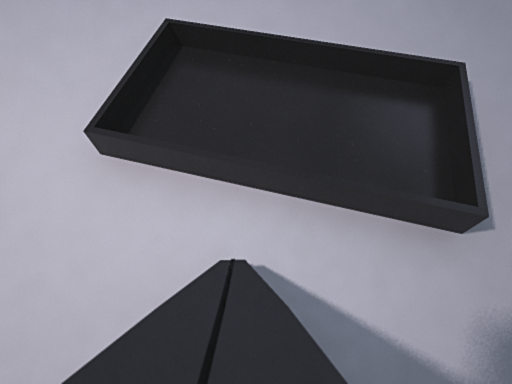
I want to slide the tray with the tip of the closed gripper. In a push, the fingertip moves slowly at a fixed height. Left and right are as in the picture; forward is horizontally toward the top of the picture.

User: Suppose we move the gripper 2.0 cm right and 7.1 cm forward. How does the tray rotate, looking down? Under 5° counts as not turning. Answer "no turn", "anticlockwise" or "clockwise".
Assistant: no turn

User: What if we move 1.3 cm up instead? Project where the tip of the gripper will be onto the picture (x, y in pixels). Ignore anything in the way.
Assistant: (231, 265)
